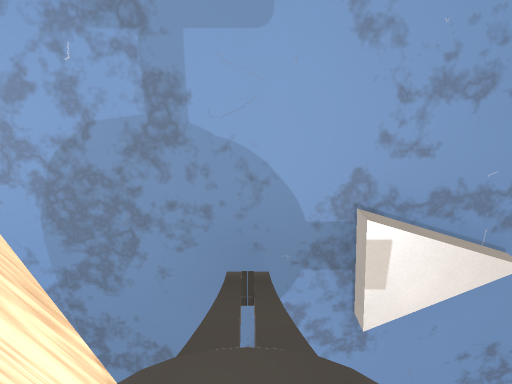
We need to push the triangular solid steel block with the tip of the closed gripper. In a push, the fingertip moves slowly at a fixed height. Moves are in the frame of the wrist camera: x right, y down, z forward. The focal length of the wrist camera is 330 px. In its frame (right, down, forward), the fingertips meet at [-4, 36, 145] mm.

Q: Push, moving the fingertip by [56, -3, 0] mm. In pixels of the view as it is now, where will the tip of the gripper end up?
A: [376, 268]

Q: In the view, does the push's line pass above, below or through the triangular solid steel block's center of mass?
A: Through it

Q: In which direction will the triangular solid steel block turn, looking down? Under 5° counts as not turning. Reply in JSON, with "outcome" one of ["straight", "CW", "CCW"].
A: {"outcome": "straight"}

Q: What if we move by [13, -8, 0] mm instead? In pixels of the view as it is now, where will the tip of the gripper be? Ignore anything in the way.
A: [276, 256]
